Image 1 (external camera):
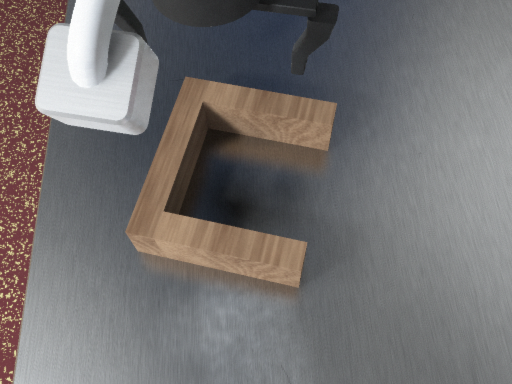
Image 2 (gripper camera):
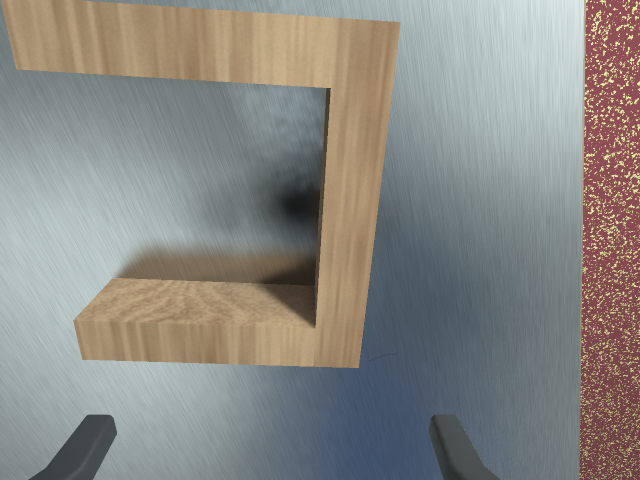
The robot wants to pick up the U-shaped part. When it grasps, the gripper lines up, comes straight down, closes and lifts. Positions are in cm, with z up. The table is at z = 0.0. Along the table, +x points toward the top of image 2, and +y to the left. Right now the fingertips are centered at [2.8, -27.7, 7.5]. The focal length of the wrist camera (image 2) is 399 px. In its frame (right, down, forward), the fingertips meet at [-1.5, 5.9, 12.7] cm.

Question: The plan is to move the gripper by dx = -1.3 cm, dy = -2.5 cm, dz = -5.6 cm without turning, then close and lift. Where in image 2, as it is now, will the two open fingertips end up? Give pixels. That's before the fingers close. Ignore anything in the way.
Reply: [231, 343] and [447, 344]

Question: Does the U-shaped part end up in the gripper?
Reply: No

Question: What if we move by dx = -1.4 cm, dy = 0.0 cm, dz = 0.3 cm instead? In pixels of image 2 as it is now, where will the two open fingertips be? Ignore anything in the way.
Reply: [119, 465] and [428, 464]
